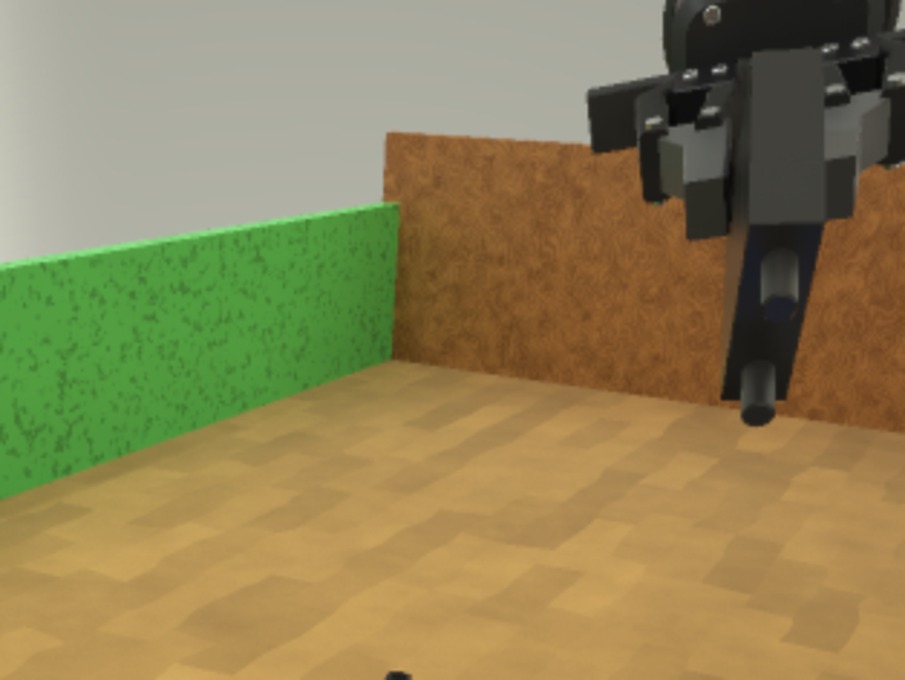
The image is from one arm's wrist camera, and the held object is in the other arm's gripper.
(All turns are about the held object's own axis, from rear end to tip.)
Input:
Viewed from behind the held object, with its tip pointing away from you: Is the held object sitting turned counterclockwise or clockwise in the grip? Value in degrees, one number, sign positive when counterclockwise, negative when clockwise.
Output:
9
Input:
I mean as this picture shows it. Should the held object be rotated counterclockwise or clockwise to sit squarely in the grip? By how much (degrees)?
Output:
Counterclockwise, 9°
